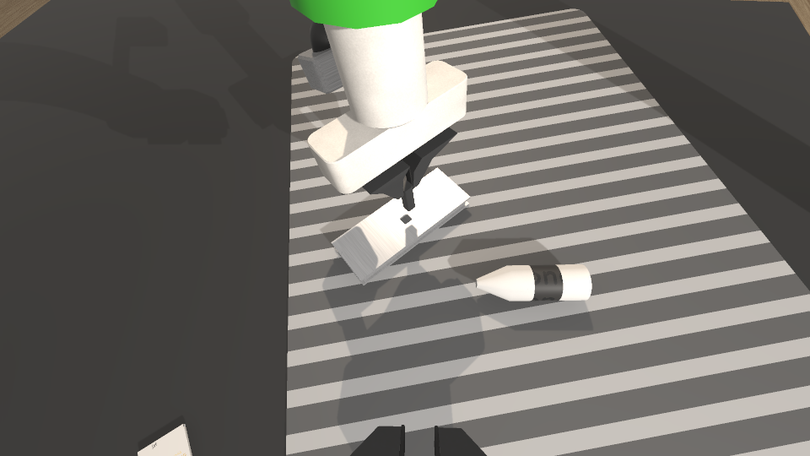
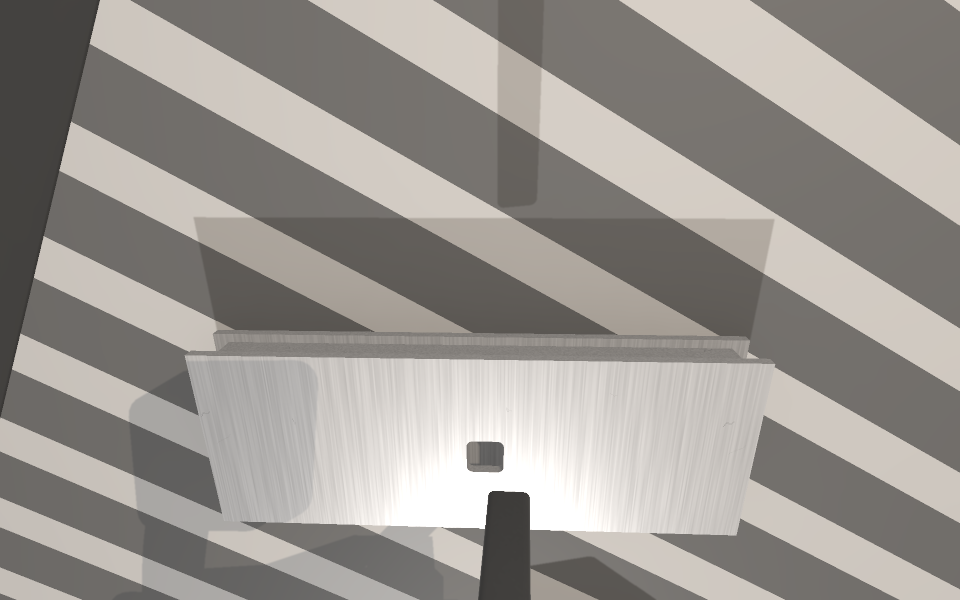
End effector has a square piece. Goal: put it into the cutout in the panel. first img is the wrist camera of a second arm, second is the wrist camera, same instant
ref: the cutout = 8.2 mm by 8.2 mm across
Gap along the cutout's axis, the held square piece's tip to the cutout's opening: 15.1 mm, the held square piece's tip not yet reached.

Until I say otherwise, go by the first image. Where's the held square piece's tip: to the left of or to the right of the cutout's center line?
Right
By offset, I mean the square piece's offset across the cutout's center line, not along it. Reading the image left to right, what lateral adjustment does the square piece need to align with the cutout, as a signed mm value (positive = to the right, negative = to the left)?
-4.2 mm
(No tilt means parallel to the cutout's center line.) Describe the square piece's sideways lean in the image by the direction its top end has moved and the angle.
Left, 2°
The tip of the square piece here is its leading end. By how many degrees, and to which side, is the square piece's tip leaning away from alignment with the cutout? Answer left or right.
2 degrees, right
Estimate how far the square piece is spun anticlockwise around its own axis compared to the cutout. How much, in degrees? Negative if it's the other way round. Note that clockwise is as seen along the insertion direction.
+1
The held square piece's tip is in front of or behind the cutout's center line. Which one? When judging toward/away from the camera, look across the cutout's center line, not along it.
Behind
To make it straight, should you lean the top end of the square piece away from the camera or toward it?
away
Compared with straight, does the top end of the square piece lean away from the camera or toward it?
toward
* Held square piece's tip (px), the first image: (409, 206)
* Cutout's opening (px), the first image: (405, 218)
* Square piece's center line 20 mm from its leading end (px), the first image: (406, 193)
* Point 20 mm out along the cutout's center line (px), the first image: (404, 206)
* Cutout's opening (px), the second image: (485, 457)
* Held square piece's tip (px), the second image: (508, 507)
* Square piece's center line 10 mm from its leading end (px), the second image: (507, 550)
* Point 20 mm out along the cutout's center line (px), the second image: (481, 527)
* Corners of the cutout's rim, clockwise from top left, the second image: (466, 441), (503, 441), (503, 472), (466, 471)
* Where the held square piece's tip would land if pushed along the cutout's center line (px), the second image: (508, 457)
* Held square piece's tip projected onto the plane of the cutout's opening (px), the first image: (410, 215)
